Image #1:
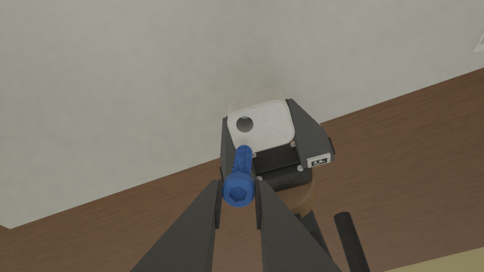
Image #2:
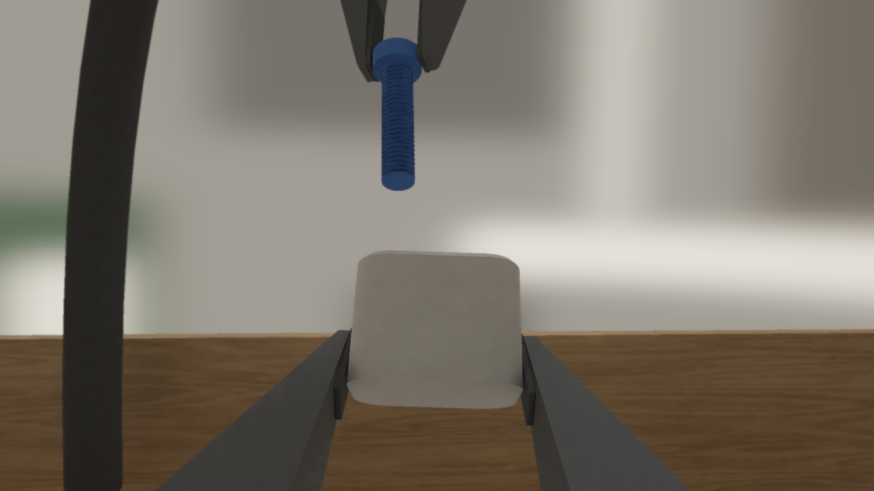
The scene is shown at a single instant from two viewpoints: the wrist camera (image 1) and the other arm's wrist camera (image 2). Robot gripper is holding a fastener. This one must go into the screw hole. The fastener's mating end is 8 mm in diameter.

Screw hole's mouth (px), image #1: [244, 124]
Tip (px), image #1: [244, 152]
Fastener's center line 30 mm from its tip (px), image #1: [239, 182]
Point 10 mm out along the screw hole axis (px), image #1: [244, 131]
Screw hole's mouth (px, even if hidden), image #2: [403, 281]
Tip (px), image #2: [398, 182]
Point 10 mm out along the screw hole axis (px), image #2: [405, 240]
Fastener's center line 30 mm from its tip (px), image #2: [397, 81]
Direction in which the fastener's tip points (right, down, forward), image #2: [0.03, 0.89, -0.45]
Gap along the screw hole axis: 21.8 mm
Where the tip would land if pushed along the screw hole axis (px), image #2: [392, 270]
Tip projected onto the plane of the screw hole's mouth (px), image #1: [244, 135]

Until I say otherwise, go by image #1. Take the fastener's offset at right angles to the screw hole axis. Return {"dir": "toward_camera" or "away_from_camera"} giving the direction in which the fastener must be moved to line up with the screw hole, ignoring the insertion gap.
{"dir": "toward_camera"}

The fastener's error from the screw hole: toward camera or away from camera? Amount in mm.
Away from camera, 6.2 mm.

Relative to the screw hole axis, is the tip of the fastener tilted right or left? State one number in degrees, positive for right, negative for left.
4

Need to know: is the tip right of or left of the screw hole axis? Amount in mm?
Left, 0.5 mm

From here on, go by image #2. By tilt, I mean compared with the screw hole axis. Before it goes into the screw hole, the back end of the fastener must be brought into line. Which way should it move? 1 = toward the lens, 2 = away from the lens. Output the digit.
1

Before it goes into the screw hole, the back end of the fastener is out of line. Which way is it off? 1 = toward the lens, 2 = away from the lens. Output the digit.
2

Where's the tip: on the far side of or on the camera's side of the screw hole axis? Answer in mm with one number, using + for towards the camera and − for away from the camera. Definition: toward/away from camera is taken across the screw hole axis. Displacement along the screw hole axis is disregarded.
5.7

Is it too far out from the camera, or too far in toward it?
Too far in toward the camera, 5.7 mm.
